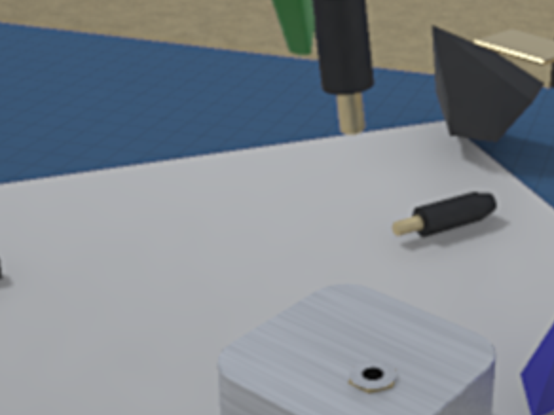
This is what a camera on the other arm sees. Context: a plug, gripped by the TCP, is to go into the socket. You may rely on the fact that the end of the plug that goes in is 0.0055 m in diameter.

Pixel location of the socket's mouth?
(372, 374)
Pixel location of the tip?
(353, 132)
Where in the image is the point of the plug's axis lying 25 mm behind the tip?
(341, 23)
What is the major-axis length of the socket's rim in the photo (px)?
23 px
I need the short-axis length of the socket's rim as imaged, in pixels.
14 px
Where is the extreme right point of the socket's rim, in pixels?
(384, 373)
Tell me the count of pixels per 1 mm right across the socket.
4.1
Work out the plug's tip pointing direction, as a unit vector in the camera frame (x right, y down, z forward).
[0.06, 0.92, 0.39]
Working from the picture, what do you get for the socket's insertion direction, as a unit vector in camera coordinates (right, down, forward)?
[-0.05, 0.93, 0.37]
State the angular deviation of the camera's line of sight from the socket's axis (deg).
54°
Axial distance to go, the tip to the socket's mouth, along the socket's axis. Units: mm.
65 mm
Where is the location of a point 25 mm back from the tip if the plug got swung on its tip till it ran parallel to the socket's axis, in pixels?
(353, 22)
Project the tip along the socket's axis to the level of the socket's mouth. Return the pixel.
(351, 378)
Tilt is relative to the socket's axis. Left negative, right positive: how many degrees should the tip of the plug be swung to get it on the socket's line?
-6°
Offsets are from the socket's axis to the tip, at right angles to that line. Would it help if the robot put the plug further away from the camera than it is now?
Yes
